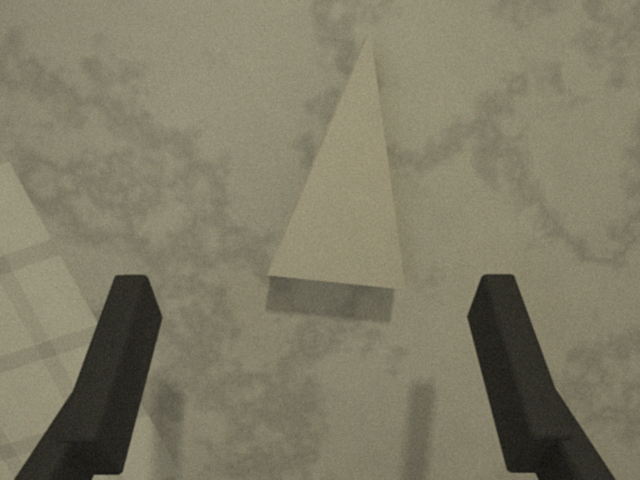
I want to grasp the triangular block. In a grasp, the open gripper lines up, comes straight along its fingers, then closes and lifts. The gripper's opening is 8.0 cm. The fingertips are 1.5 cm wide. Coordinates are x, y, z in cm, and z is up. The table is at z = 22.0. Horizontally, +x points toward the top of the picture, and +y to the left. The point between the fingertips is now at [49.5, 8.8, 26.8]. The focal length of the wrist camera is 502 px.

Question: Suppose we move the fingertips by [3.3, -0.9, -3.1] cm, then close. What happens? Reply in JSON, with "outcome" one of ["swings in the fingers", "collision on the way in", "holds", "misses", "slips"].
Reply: {"outcome": "holds"}

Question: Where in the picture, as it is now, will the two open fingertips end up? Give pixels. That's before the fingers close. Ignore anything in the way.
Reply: [208, 152] and [479, 153]

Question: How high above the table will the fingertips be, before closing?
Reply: 1.7 cm

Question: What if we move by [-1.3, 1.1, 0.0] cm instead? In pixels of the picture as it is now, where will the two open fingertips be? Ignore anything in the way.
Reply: [118, 345] and [428, 344]

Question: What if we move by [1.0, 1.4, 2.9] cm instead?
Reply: [30, 303] and [448, 302]

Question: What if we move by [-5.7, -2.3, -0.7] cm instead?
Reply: [259, 468] and [528, 467]
